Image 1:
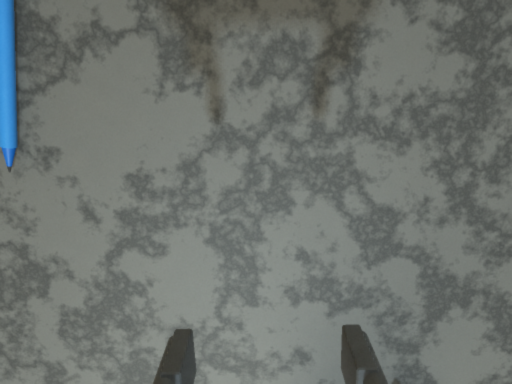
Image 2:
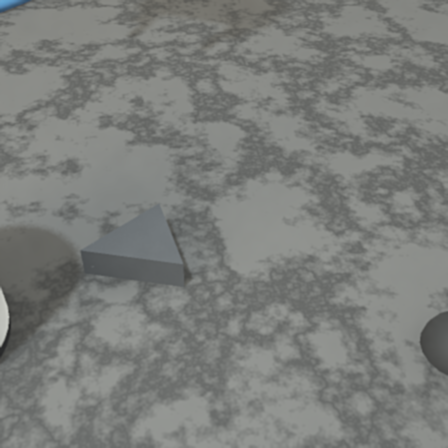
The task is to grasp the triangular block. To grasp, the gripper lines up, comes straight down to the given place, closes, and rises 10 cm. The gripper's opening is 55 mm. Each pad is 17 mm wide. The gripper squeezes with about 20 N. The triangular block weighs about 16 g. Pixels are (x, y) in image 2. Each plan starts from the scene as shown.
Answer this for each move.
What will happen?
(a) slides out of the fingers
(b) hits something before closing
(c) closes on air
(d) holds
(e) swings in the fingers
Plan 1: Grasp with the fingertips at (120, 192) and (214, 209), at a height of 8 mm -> c
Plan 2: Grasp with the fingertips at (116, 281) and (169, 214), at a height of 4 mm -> d
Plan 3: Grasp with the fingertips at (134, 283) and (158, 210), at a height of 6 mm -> d
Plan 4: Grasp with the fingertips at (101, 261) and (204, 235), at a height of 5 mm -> b
